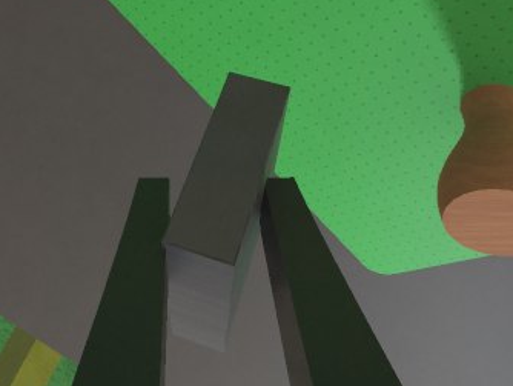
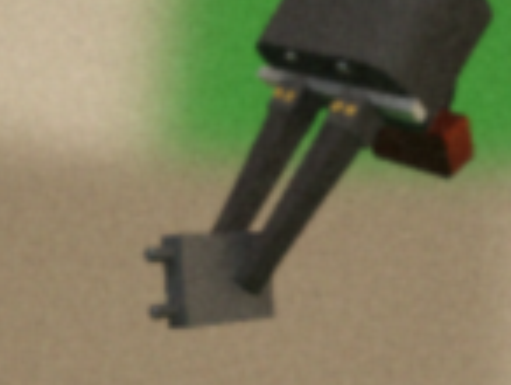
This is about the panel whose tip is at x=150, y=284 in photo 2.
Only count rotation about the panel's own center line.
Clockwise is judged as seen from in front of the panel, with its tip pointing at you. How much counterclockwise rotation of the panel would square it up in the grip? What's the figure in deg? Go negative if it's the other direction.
-20
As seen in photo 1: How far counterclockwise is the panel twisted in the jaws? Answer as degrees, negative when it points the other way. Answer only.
-20
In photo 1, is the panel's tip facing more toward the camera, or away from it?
away
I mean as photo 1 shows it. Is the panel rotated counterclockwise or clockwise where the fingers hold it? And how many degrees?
clockwise, 20°
